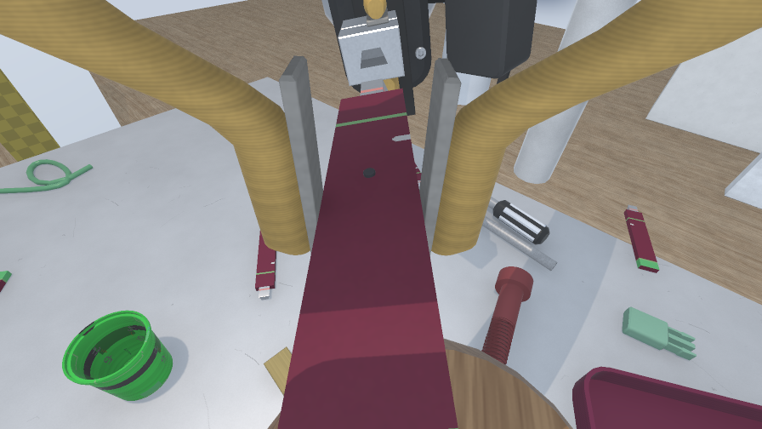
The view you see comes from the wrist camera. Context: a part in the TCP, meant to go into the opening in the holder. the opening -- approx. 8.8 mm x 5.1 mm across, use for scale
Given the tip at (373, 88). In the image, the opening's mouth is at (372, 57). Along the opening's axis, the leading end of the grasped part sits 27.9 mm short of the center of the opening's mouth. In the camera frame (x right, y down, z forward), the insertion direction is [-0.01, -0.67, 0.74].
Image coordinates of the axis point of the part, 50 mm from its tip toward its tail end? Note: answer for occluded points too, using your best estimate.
(371, 236)

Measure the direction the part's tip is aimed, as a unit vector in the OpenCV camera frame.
[-0.01, -0.67, 0.74]

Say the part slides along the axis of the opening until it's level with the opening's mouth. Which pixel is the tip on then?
(373, 54)

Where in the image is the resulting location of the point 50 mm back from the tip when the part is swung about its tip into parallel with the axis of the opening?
(371, 235)

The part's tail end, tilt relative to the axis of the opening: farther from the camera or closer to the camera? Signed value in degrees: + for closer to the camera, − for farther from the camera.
0

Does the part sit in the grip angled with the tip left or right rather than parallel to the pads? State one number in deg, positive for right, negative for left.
0

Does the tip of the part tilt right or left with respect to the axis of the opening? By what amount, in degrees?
0°

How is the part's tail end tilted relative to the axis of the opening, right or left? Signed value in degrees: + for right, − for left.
0

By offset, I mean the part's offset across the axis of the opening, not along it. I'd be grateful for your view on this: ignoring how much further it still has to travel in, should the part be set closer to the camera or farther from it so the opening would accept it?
farther
